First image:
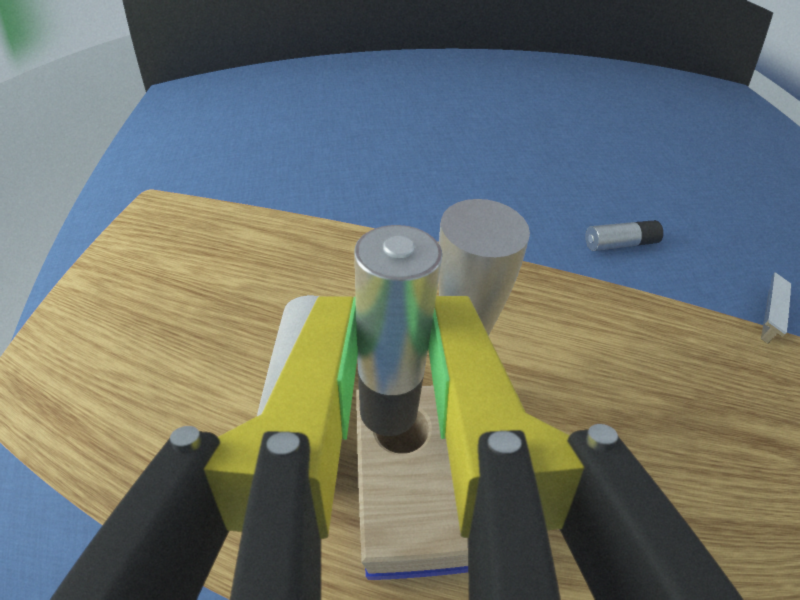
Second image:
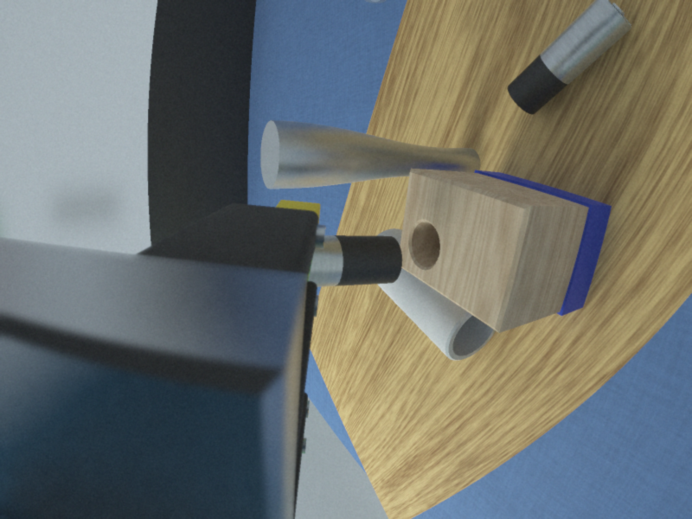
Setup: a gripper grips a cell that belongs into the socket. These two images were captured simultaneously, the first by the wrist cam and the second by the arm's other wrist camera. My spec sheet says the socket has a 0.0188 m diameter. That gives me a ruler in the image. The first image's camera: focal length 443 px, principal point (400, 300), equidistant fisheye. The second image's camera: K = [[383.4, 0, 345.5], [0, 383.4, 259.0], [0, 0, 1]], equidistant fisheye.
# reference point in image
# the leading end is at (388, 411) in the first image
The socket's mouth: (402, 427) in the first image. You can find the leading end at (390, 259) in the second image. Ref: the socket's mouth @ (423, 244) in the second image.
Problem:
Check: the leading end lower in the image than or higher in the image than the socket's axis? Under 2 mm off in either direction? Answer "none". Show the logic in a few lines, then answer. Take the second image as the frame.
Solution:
Leading end at (390, 259), socket at (423, 244)
Gap along the axis ≈ 16.3 mm
Pushed straight in, it lands at (423, 256)
Its miss has a component of 11.5 px toward the bottom of the picture
Scale that way ≈ 2.45 px/mm
Offset = 11.5 / 2.45 = 4.7 mm
Answer: lower
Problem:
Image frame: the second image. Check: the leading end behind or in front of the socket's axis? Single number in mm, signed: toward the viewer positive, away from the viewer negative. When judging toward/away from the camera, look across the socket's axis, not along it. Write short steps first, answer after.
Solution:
The second image: leading end at (390, 259), socket at (423, 244)
The first image: leading end at (388, 411), socket at (402, 427)
Let g be the gap along the axis, d the offset away from the second image's camera, and s the offset downward in the second image
s ≈ 4.7 mm
In the second image it looks 13.2 mm out along the axis: 0.78 g + 0.62 d - 0.01 s = 13.2
In the first image it looks -4.5 mm across the axis (right is positive): -0.48 d - 0.88 s = -4.5
Solving: g = 16.4 mm, d = 0.8 mm
Answer: -0.8
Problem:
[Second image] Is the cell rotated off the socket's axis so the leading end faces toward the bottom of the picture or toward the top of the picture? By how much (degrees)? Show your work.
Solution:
Leading end at (390, 259)
30 mm back along its center line: (317, 261)
If it were straight, that would be at (318, 267)
The difference has a component of 6.0 px toward the top of the picture
At about 2.84 px/mm, that's 6.0 / 2.84 = 2.1 mm
Its rear end leans asin(2.1 / 30) = 4° that way, so its leading end points toward the bottom of the picture
Answer: 4° down
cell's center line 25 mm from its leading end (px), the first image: (391, 364)
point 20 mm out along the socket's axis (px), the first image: (403, 402)
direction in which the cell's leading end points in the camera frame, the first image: [-0.05, 0.70, 0.71]
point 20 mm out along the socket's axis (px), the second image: (382, 248)
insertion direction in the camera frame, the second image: [0.89, -0.09, 0.45]
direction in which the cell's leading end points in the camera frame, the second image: [0.91, -0.02, 0.41]
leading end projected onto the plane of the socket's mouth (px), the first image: (389, 431)
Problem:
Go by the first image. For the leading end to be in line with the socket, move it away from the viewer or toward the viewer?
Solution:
away
